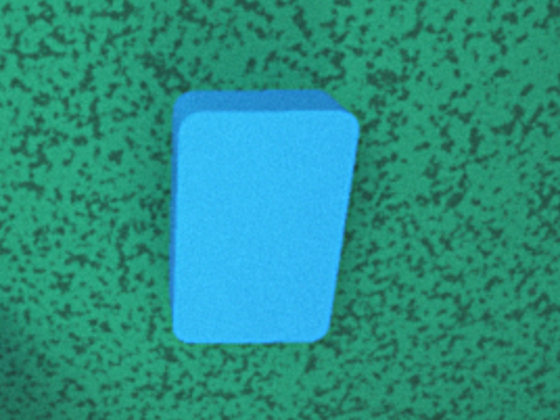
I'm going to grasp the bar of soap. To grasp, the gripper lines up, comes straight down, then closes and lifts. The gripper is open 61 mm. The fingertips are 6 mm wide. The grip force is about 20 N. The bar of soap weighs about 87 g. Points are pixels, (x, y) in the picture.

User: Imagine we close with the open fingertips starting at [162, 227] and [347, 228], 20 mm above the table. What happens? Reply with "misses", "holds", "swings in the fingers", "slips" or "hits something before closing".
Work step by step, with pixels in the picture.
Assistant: Way in: clear.
The fingers overlap it by 5 mm from their tips.
Width at the pads: 53 mm
Once gripped, the pads press on it head-on.
Weight: about 87 g
Center of mass: [252, 220], 1 mm horizontally from the middle of where it's gripped
The pads can hold that.
Answer: holds
